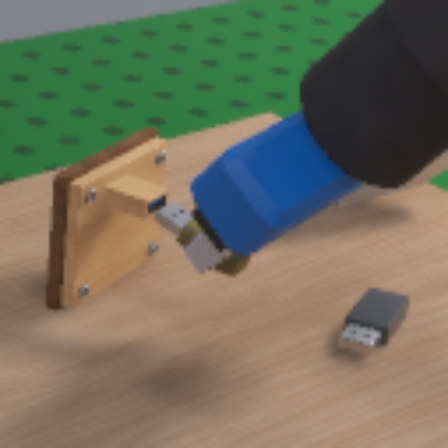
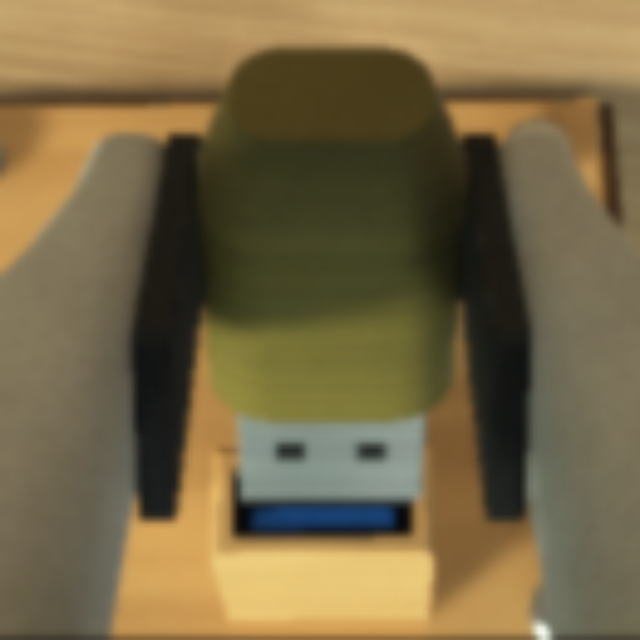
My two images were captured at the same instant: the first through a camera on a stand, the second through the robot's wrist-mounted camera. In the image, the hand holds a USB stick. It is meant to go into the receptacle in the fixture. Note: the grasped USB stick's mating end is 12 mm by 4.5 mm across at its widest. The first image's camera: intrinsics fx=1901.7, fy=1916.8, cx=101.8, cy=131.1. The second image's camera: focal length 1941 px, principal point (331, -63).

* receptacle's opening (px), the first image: (157, 204)
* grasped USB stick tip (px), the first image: (163, 209)
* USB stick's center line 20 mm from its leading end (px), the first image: (206, 240)
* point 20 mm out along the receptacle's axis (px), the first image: (204, 219)
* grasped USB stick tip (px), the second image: (331, 472)
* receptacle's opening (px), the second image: (322, 501)
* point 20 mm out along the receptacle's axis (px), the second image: (313, 409)
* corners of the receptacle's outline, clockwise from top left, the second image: (231, 466), (412, 464), (414, 537), (230, 539)
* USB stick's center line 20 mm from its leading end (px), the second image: (331, 280)
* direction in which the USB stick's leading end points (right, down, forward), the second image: [0.00, 0.76, 0.65]
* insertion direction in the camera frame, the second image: [0.02, 0.52, 0.85]
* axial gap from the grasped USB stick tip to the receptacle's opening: 3.2 mm
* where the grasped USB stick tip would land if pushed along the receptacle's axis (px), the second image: (332, 486)
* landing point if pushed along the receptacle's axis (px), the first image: (156, 207)
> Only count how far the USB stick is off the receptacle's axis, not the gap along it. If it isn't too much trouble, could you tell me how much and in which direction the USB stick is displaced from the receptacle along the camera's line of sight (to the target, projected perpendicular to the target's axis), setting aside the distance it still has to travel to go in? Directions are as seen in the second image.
1.0 mm away from the camera
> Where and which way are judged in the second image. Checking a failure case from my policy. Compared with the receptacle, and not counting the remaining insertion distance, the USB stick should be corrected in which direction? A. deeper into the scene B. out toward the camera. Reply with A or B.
B
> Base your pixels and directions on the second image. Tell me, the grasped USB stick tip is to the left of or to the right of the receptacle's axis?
right
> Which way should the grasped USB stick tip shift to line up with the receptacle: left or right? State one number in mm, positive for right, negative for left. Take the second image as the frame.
-0.8
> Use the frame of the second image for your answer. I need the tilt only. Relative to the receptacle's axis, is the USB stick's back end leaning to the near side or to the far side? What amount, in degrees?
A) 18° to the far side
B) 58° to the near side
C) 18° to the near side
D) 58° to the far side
A
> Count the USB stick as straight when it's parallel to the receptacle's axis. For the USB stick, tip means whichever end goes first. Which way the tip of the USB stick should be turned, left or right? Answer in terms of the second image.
It should be turned to the right.
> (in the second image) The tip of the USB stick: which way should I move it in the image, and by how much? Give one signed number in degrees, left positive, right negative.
-3°
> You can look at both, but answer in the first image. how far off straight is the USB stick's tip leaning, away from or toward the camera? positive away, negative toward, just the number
-7°
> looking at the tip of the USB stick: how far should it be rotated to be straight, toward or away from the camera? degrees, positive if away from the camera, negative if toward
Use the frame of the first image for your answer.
+7°
